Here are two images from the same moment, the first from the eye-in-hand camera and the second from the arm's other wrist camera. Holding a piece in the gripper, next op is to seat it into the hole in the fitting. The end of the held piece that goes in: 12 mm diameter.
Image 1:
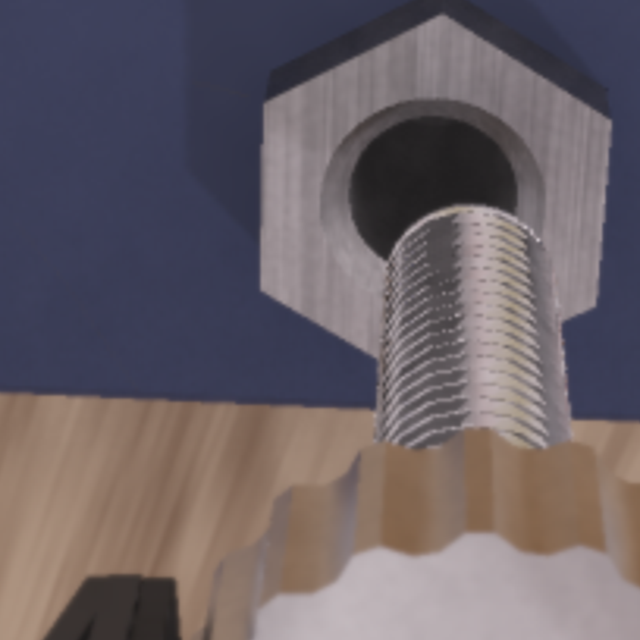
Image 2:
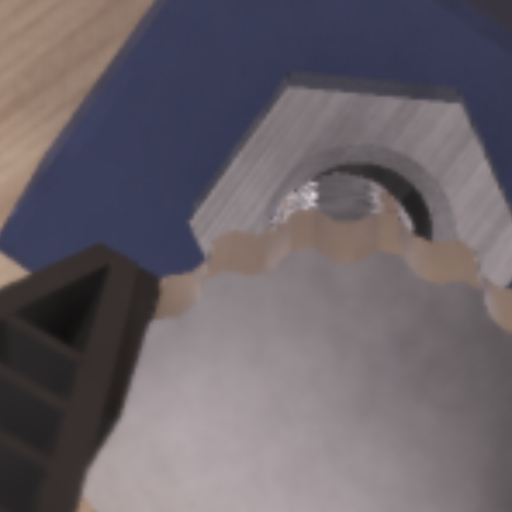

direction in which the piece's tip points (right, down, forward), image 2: [0.00, -0.20, 0.98]
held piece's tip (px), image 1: x=469, y=281
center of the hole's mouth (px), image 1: x=433, y=206
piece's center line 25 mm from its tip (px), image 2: x=338, y=324
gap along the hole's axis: 11.4 mm
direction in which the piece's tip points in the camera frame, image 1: [-0.01, -0.45, 0.89]
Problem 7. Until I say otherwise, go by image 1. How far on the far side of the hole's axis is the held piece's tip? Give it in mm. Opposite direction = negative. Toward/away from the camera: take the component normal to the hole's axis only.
1.2
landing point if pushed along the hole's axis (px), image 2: x=341, y=212
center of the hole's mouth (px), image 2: x=359, y=239
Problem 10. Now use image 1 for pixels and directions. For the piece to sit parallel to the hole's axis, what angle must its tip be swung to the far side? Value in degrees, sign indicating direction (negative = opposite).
0
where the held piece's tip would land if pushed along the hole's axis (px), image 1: x=468, y=221
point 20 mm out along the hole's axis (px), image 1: x=431, y=315
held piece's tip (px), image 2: x=340, y=243
